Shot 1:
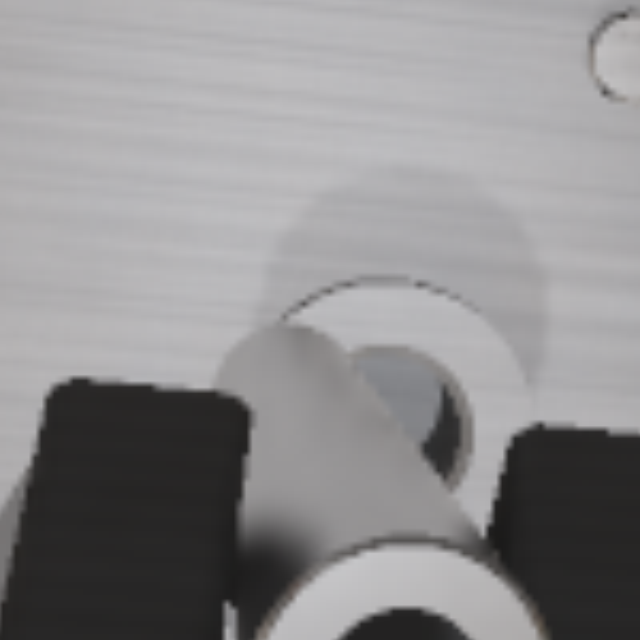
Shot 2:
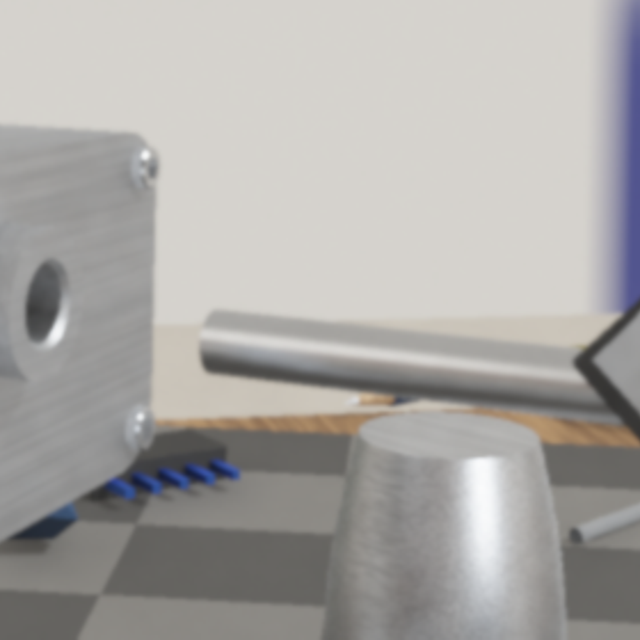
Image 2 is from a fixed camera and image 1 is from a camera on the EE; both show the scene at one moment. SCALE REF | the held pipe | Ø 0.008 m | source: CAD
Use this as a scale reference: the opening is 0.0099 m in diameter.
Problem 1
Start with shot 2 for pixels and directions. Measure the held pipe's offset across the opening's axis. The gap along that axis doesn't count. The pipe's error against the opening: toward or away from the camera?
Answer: Away

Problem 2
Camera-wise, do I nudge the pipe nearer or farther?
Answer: nearer

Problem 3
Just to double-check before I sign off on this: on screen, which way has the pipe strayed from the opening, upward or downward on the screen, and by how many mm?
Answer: Downward, 2.3 mm

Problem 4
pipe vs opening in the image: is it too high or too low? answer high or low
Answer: low

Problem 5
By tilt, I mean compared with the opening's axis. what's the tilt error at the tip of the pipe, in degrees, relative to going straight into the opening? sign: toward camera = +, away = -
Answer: -3°

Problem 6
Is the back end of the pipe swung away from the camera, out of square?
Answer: No
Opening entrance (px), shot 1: x=382, y=436
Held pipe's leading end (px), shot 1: x=285, y=396
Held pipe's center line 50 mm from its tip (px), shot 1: x=345, y=551
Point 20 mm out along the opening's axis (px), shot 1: x=393, y=477
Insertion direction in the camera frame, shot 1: [-0.16, 0.12, 0.98]
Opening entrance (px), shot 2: x=47, y=304
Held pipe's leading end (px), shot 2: x=213, y=341
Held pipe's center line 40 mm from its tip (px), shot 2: x=525, y=377
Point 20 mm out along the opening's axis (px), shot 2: x=193, y=319
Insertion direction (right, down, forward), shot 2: [-0.92, -0.02, 0.38]
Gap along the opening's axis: 2.00 cm
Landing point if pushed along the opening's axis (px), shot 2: x=71, y=325
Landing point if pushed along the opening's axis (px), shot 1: x=289, y=366

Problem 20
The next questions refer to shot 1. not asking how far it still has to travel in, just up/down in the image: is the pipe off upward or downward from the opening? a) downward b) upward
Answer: b

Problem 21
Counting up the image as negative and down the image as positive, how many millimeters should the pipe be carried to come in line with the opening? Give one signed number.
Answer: +4.4 mm
